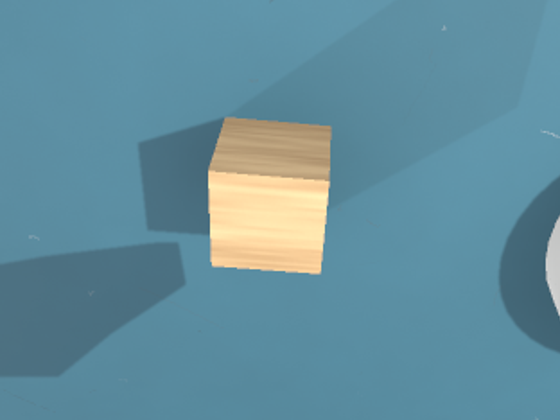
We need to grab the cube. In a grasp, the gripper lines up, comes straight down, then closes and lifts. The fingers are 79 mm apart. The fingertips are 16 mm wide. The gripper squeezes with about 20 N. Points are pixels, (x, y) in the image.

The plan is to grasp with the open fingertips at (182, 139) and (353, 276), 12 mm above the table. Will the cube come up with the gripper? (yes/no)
yes
